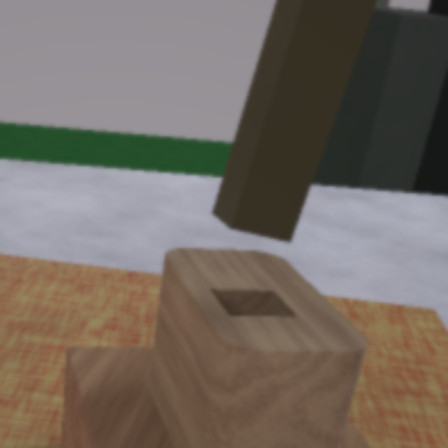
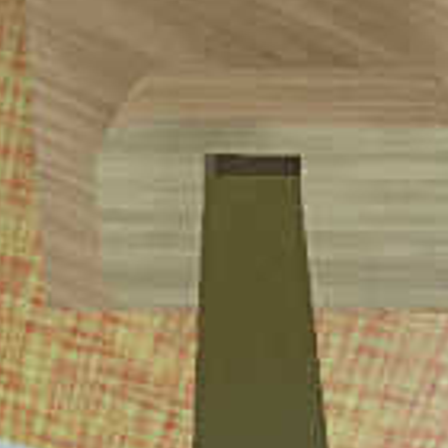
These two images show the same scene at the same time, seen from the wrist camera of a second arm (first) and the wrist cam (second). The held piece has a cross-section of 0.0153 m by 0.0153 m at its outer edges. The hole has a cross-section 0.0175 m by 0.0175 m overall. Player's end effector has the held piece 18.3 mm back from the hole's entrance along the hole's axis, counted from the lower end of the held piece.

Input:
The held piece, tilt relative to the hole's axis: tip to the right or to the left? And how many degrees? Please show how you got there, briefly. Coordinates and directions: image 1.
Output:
Tip at (250, 228)
30 mm back along its center line: (294, 92)
If it were straight, that would be at (275, 89)
The difference has a component of 19.3 px to the right
At about 4.62 px/mm, that's 19.3 / 4.62 = 4.2 mm
Its tail end leans asin(4.2 / 30) = 8° that way, so its tip points to the left
Answer: left, 8 degrees
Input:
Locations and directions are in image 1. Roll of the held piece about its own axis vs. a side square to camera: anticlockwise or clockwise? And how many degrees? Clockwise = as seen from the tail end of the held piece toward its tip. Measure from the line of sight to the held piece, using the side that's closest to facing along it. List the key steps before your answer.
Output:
Across its tip, its midline runs from (220, 221) to (279, 234)
Square to the camera, that would run from (219, 218) to (281, 237)
So it's rolled about 22° anticlockwise
Answer: anticlockwise, 22 degrees
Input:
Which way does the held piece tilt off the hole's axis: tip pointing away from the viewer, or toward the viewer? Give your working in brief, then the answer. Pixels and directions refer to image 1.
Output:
If it were straight, the held piece would be seen about 75° from end-on
It's seen about 82° from end-on
Its tail end leans 82 - 75 = 7° away from the viewer, so its tip points toward the viewer
Answer: toward
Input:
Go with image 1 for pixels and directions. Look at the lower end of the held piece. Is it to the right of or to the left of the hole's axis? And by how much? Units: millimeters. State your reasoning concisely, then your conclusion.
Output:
Tip at (250, 228), hole at (252, 302)
Gap along the axis ≈ 18.3 mm
Pushed straight in, it lands at (236, 301)
Its miss has a component of 15.8 px to the left
Scale that way ≈ 4.03 px/mm
Offset = 15.8 / 4.03 = 3.9 mm
Answer: left, 3.9 mm
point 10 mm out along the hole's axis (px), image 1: (260, 263)
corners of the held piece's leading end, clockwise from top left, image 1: (211, 213), (268, 226), (290, 243), (230, 229)
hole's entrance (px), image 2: (251, 200)
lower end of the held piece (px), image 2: (252, 216)
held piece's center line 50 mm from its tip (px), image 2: (258, 417)
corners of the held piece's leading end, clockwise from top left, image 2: (204, 176), (299, 175), (298, 255), (207, 256)
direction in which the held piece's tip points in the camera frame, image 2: [-0.08, -0.44, 0.89]
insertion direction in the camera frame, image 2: [-0.03, -0.28, 0.96]
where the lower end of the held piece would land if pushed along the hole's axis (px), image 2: (256, 180)
